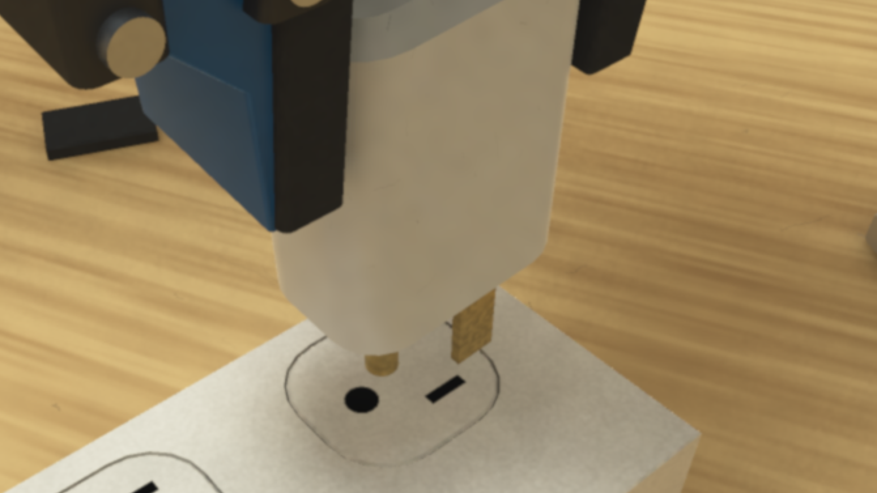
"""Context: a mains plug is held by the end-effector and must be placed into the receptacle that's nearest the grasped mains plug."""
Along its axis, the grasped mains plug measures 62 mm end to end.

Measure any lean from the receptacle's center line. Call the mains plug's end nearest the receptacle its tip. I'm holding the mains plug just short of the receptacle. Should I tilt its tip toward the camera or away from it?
Toward the camera.
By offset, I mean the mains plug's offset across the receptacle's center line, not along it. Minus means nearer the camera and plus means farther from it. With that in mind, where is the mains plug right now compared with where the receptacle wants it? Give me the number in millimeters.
-2 mm
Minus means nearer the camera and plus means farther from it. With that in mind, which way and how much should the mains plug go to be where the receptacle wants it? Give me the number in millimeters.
+2 mm
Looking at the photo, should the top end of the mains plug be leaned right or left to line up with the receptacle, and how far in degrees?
Right, 1.7°
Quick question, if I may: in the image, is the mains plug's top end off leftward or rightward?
It is off 1.7° leftward.
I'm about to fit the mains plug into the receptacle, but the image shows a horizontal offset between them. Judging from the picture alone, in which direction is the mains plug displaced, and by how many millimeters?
Right, 3 mm.
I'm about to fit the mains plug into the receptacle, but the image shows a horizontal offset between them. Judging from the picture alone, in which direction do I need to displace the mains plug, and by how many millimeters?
Left, 3 mm.
